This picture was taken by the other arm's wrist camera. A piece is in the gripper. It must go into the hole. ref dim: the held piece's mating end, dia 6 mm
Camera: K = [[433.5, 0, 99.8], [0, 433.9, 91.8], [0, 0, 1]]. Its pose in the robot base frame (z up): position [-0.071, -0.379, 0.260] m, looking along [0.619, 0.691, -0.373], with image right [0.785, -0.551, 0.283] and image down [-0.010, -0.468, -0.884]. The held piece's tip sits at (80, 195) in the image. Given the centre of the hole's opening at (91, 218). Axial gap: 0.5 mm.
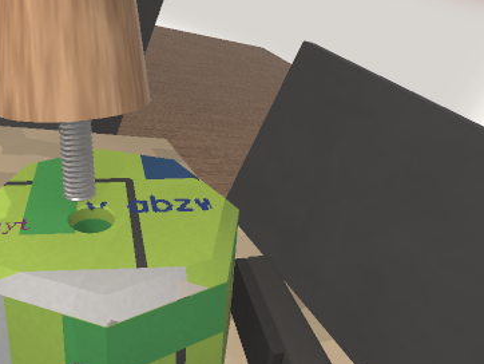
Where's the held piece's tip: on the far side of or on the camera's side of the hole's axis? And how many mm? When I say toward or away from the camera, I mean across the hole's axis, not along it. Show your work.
Tip at (80, 195), hole at (91, 218)
Gap along the axis ≈ 0.5 mm
Pushed straight in, it lands at (80, 197)
Its miss has a component of 21.2 px away from the camera
Scale that way ≈ 3.22 px/mm
Offset = 21.2 / 3.22 = 6.6 mm
Final answer: Far side, 6.6 mm
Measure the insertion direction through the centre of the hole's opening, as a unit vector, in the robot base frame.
[0.21, -0.25, -0.95]
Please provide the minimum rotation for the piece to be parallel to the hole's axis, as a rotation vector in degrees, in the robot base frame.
[8, -3, 2]
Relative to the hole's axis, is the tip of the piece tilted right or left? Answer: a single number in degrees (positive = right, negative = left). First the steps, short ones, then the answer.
Tip at (80, 195)
30 mm back along its center line: (67, 28)
If it were straight, that would be at (71, 30)
The difference has a component of 4.4 px left
At about 6.08 px/mm, that's 4.4 / 6.08 = 0.7 mm
Its rear end leans asin(0.7 / 30) = 1° that way, so its tip points right
Final answer: 1
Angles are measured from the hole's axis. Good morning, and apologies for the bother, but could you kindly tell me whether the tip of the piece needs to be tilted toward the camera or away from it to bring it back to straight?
Away
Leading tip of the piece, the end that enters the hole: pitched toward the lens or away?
Toward the lens
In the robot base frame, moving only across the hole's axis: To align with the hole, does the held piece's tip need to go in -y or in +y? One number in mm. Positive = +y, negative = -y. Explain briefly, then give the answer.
Move right ≈ 1.9 mm, along [0.81, -0.50, 0.30]
Move away from the camera ≈ -6.6 mm, along [0.55, 0.83, -0.10]
y: 1.9 × -0.5 + -6.6 × 0.83 = -6.4 mm
Final answer: -6.4
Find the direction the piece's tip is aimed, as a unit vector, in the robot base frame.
[0.14, -0.38, -0.92]
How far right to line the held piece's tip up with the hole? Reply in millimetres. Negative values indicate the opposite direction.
1.9
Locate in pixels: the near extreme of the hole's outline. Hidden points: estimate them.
(92, 231)
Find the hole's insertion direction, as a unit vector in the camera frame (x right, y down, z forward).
[0.03, 0.95, 0.31]
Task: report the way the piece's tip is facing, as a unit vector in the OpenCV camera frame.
[0.06, 0.98, 0.17]
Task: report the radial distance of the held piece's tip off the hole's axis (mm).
6.8 mm
